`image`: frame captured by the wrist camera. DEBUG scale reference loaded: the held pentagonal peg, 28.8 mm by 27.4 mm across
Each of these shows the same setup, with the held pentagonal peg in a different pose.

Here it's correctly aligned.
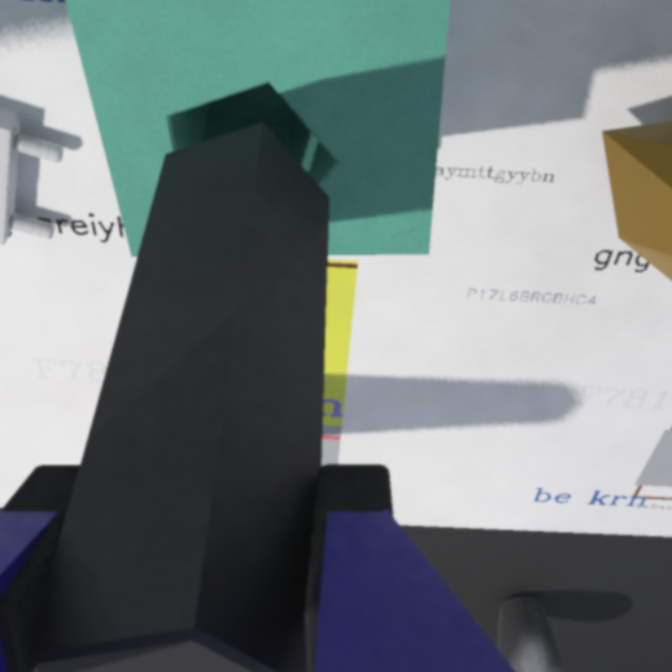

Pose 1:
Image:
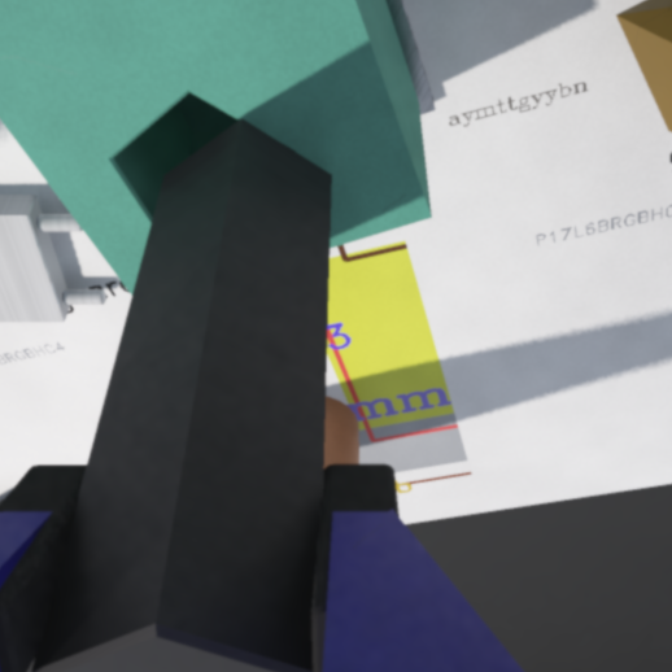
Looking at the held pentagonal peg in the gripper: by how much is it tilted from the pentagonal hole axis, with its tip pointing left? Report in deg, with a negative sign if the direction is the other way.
0

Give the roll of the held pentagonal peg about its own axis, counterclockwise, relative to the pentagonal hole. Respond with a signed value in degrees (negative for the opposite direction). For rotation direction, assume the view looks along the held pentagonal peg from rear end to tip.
-2

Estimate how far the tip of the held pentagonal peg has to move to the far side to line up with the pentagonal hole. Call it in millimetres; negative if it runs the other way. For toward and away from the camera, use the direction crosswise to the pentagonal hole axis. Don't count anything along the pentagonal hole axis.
-0.9

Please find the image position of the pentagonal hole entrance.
(206, 181)

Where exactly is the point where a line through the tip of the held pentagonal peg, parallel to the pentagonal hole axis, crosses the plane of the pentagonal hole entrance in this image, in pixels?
(251, 194)

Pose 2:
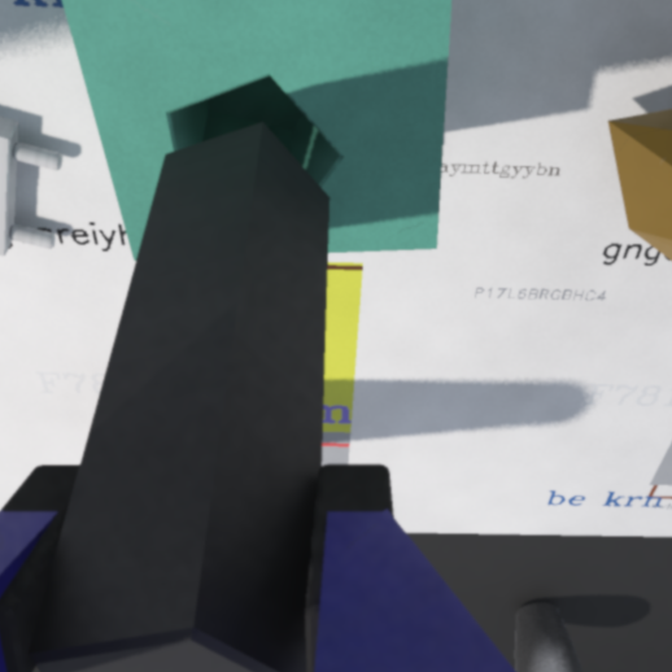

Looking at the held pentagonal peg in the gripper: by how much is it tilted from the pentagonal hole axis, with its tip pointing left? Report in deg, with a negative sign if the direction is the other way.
-1

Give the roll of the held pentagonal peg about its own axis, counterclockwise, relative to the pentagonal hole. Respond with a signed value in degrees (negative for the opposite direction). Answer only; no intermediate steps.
-1

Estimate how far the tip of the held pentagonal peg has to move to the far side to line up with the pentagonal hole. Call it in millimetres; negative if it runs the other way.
-2.3

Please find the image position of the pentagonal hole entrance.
(251, 160)

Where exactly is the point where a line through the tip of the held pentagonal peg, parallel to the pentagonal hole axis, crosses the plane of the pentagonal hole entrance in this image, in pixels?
(247, 171)

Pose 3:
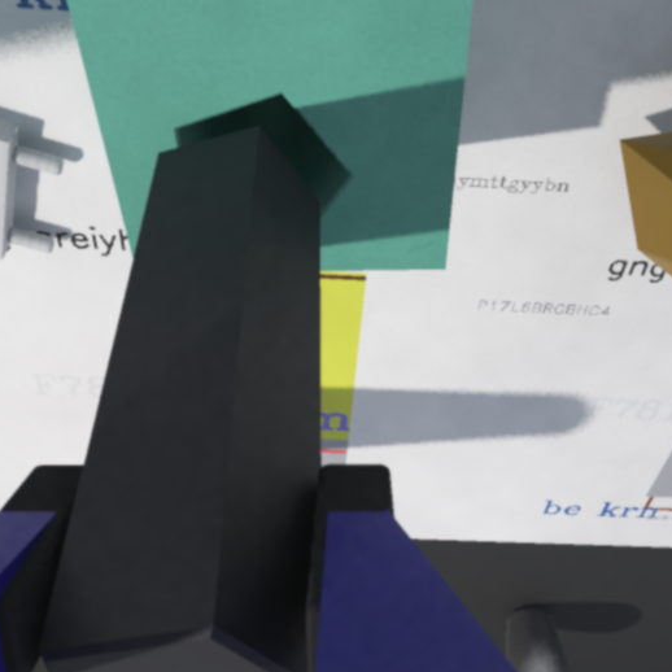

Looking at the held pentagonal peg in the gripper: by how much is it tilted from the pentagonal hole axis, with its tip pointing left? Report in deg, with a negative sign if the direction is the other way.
+1

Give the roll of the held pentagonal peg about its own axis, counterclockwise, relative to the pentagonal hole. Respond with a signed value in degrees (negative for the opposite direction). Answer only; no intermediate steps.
-4

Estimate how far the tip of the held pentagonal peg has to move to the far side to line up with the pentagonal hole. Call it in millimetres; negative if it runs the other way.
-2.9

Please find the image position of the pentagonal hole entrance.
(259, 178)

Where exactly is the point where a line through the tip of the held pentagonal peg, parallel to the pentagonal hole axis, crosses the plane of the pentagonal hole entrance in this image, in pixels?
(236, 188)
